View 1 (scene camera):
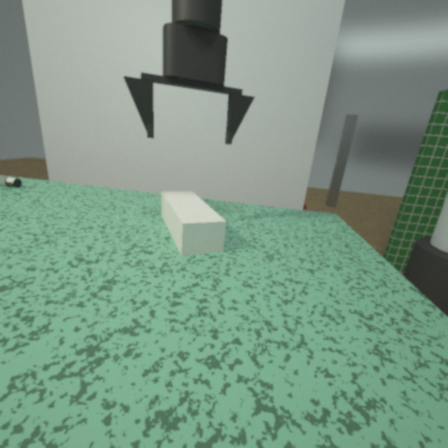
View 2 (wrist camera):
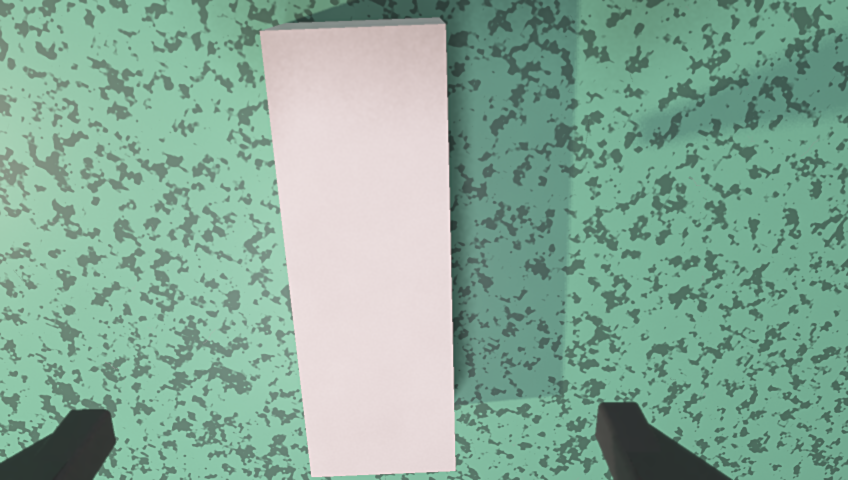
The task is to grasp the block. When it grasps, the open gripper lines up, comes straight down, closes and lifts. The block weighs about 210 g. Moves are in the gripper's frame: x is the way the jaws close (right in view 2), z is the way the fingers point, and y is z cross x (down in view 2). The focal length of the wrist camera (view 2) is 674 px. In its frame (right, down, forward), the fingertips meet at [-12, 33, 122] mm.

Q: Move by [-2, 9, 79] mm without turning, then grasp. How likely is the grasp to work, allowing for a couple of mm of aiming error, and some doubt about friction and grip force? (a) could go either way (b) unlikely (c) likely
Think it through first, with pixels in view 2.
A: Open fingertips: [221, 285] and [515, 282]
Their height above the table: 33 mm
Way in: clear.
The fingers overlap it by 3 mm from their tips.
Width at the pads: 46 mm
Once gripped, the pads press on it head-on.
Weight: about 210 g
Center of mass: [373, 255], 5 mm horizontally from the middle of where it's gripped
The pads can hold that.
Answer: c

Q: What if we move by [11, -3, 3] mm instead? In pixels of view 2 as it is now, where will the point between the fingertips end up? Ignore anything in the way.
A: [415, 398]

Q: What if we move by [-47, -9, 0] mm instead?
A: [85, 381]

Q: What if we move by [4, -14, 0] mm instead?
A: [375, 353]
